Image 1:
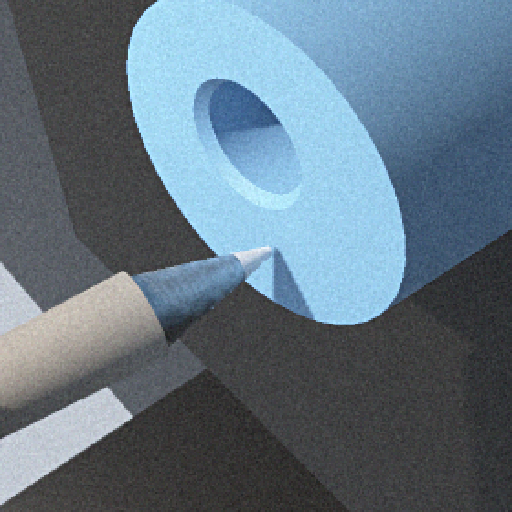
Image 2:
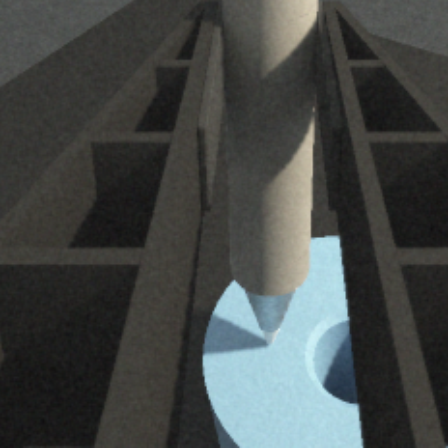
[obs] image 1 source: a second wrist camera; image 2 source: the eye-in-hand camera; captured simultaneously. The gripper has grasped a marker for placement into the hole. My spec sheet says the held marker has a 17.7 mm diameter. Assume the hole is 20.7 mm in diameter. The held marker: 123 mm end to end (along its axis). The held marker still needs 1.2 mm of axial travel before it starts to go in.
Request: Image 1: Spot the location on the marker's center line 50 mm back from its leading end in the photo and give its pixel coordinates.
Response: (13, 381)
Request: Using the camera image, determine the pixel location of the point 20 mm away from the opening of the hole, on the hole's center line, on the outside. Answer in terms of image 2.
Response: (354, 299)
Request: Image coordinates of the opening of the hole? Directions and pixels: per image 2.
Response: (357, 355)
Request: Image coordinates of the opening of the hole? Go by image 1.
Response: (243, 146)
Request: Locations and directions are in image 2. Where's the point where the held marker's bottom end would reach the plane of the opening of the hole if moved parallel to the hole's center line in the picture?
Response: (270, 344)
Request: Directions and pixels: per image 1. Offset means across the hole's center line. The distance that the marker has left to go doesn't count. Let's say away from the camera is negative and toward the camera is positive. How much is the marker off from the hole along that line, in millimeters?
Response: -11.9 mm
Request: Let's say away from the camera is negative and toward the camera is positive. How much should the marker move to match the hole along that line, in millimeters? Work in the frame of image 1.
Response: +11.9 mm
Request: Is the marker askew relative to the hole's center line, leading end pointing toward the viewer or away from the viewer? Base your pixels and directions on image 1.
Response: toward
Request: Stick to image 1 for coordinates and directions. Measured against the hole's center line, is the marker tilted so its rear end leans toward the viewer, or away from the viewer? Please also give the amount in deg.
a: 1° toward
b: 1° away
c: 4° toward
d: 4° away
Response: d
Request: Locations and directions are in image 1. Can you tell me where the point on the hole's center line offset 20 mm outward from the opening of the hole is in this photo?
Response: (137, 221)
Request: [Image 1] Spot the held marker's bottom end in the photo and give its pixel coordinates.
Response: (269, 250)
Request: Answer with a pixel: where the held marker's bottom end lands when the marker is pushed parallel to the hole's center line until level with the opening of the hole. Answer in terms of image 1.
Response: (275, 246)
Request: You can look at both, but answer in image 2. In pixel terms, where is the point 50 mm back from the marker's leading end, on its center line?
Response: (270, 167)
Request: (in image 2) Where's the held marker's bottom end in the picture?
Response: (270, 340)
